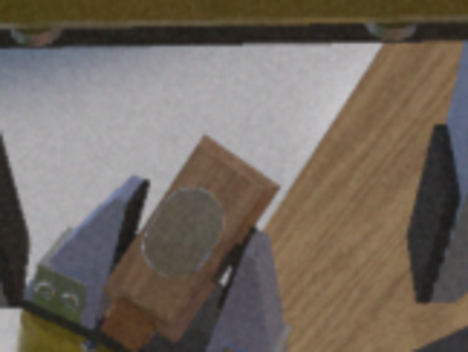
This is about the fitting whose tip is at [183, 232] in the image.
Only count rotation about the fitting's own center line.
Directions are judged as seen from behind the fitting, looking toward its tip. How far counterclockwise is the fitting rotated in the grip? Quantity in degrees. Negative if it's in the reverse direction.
10
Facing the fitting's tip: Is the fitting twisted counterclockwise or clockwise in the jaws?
clockwise
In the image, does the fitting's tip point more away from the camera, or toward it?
toward
